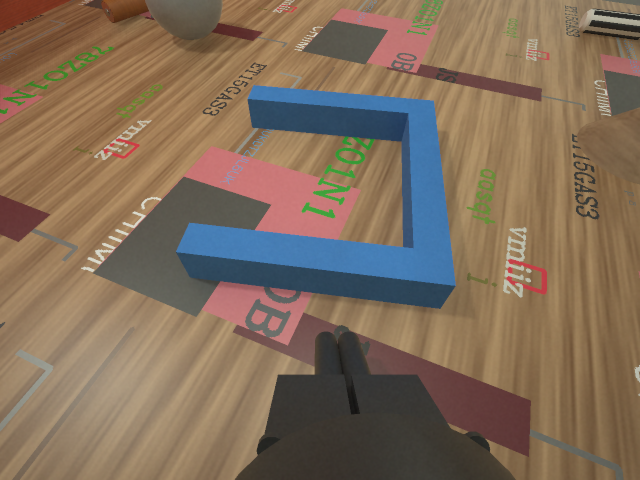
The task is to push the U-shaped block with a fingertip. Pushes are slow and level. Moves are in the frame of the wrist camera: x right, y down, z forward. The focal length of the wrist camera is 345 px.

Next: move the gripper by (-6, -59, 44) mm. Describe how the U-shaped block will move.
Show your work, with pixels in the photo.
The push goes from (336, 348) to (322, 220).
In the photo, it goes mostly up.
The center of mass is at (357, 179).
The push's line passes left of the center of mass.
Pushing up, left of the center of mass, turns it clockwise.
Answer: It slides, and turns clockwise by about 5° (seen from above).

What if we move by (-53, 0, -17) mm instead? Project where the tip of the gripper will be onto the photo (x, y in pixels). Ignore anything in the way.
(206, 361)

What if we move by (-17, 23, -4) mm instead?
(297, 404)

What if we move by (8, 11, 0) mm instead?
(355, 371)

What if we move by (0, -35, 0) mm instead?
(336, 268)
